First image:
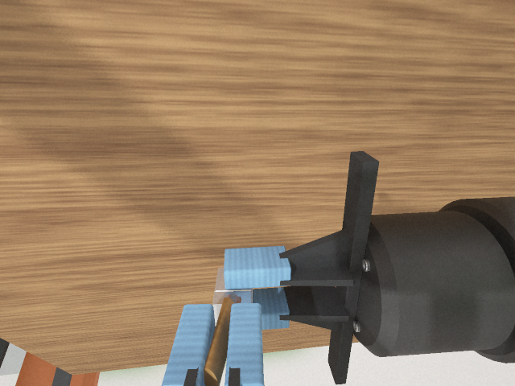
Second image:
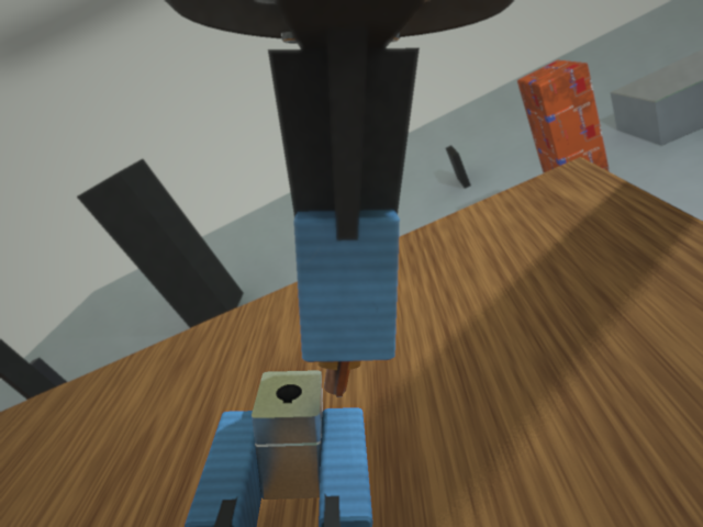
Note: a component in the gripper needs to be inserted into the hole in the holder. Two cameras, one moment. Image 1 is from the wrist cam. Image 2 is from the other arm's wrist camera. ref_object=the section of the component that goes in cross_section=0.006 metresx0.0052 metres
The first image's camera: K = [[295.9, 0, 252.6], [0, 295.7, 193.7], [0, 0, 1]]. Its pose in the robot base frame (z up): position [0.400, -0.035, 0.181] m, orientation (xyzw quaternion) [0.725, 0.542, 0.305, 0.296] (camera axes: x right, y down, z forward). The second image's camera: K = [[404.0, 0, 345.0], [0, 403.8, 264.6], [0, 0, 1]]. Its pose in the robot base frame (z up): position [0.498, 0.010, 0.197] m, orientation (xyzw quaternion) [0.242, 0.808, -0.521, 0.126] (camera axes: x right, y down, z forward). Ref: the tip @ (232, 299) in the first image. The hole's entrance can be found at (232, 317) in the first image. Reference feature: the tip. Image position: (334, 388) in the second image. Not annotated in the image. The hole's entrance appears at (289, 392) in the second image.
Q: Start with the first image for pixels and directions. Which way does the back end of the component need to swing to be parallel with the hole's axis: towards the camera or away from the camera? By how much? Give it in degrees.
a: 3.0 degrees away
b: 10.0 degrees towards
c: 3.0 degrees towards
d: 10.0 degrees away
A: d

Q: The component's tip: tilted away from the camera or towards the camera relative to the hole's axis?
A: away

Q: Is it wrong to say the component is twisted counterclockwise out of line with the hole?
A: No

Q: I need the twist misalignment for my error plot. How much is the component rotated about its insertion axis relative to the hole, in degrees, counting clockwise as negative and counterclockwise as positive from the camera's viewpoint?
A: 16.6°

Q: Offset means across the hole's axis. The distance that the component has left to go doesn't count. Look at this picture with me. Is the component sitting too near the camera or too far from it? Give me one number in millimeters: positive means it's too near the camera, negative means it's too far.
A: +10.4 mm

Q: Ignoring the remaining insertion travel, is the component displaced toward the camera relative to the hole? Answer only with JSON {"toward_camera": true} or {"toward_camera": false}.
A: {"toward_camera": true}

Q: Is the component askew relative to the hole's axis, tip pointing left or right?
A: right
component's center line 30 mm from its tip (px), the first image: (216, 357)
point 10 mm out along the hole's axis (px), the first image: (231, 338)
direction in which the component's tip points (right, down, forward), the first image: [0.09, -0.22, 0.97]
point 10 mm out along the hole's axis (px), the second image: (286, 354)
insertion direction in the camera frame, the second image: [0.01, 0.94, 0.35]
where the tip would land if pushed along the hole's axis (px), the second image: (335, 392)
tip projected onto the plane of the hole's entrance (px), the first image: (232, 297)

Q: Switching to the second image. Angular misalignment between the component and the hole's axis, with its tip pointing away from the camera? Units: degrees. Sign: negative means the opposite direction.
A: -4.1
